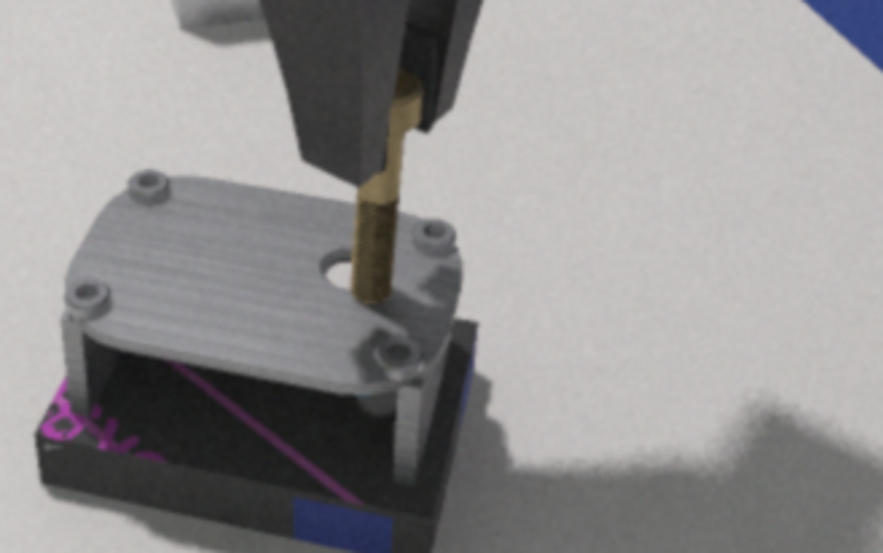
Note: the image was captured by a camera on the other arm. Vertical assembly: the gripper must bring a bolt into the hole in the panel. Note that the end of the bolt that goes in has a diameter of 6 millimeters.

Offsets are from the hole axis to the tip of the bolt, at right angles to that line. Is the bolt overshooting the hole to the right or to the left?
right

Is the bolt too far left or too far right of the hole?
right

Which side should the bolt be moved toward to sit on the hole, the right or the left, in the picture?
left

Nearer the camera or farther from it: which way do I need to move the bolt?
Farther from it.

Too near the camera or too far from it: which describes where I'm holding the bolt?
Too near the camera.
